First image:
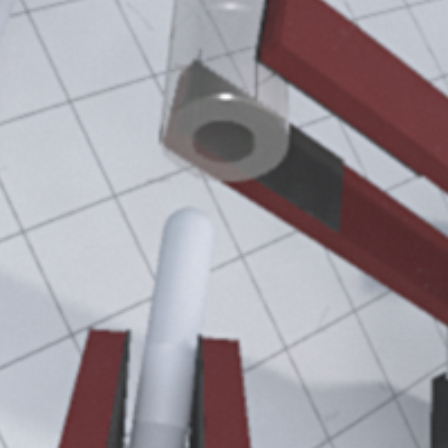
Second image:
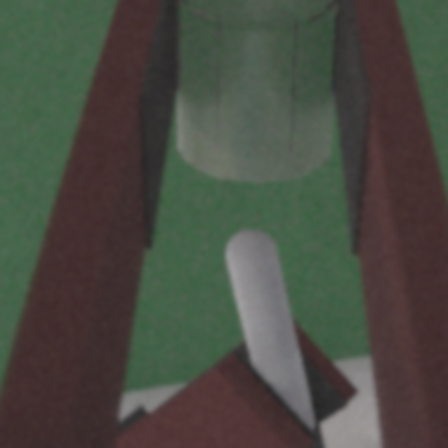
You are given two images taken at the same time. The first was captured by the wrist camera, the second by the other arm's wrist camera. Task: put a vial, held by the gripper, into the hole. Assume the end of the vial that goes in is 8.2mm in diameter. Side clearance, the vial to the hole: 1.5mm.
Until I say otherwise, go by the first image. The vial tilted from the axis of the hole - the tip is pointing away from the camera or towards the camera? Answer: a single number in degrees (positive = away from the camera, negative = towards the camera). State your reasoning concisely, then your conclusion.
If it were straight, the vial would be seen about 53° from end-on
It's seen about 64° from end-on
Its back end leans 64 - 53 = 11° away from the camera, so its tip points towards the camera
Answer: -11
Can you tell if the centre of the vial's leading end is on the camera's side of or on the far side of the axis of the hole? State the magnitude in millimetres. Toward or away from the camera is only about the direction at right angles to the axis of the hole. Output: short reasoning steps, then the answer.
The first image: tip at (192, 210), hole at (223, 142)
The second image: tip at (246, 233), hole at (254, 147)
Let g be the gap along the axis, d the offset away from the first image's camera, and s the offset to the right in the first image
s ≈ -4.5 mm
In the first image it looks 11.0 mm out along the axis: 0.75 g + 0.66 d + 0.01 s = 11.0
In the second image it looks -0.9 mm across the axis (right is positive): 0.83 d - 0.56 s = -0.9
Solving: g = 18.4 mm, d = -4.1 mm
Answer: 4.1 mm to the camera's side
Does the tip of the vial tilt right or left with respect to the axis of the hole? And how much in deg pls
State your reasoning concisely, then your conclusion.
Tip at (192, 210)
30 mm back along its center line: (165, 393)
If it were straight, that would be at (180, 379)
The difference has a component of 15.7 px left
At about 6.94 px/mm, that's 15.7 / 6.94 = 2.3 mm
Its back end leans asin(2.3 / 30) = 4° that way, so its tip points right
Answer: 4° right
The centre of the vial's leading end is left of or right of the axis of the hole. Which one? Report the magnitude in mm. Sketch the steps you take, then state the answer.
Tip at (192, 210), hole at (223, 142)
Gap along the axis ≈ 18.5 mm
Pushed straight in, it lands at (198, 124)
Its miss has a component of 26.3 px left
Scale that way ≈ 5.86 px/mm
Offset = 26.3 / 5.86 = 4.5 mm
Answer: 4.5 mm left
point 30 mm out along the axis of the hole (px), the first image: (216, 287)
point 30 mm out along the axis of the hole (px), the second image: (250, 312)
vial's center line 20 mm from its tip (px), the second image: (270, 334)
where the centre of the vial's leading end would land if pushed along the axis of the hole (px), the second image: (248, 129)
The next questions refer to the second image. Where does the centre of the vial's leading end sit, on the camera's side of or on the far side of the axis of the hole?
far side
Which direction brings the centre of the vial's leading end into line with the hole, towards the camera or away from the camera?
towards
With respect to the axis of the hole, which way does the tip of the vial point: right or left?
left
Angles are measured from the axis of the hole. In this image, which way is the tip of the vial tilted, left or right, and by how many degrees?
Left, 12 degrees
